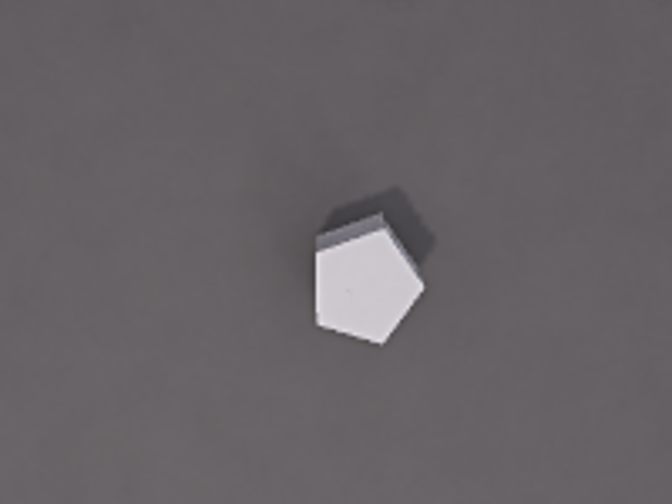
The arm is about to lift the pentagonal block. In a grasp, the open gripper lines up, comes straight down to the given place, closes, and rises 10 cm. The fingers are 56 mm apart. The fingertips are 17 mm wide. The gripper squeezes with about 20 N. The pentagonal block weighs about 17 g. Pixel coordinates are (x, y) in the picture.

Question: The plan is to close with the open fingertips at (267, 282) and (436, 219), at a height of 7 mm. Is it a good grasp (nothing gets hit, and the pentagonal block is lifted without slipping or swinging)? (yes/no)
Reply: yes
